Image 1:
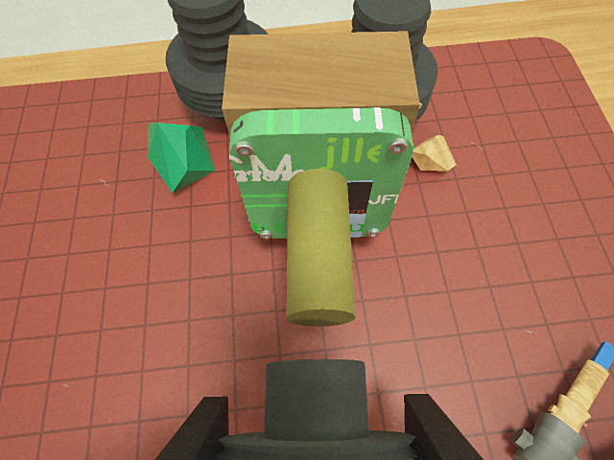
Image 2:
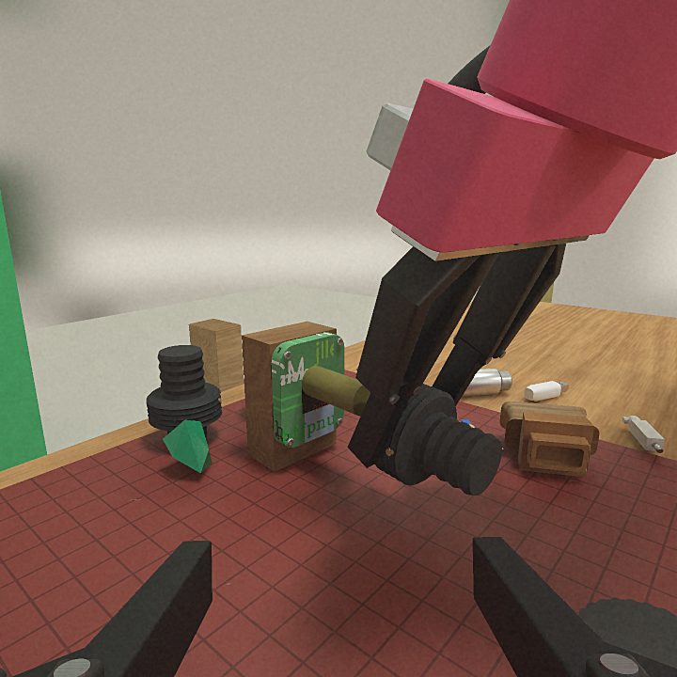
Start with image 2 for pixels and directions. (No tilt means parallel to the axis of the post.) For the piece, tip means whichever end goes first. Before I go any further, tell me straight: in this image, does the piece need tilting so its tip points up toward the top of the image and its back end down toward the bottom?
No

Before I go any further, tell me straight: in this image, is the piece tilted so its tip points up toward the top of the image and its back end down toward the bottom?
Yes

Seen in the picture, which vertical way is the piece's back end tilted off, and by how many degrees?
Down, 4°

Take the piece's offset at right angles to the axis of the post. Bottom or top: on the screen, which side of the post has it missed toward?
bottom

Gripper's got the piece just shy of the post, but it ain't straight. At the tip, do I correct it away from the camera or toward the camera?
Away

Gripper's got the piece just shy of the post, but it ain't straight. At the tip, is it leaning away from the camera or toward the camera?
Toward

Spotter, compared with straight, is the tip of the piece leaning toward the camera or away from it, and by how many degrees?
Toward the camera, 2°
